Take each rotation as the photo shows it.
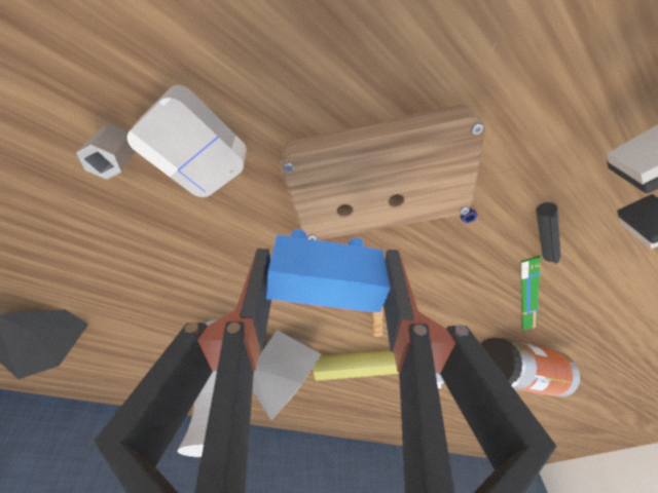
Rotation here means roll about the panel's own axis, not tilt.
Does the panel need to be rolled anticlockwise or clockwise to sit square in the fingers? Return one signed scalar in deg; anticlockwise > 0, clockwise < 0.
10
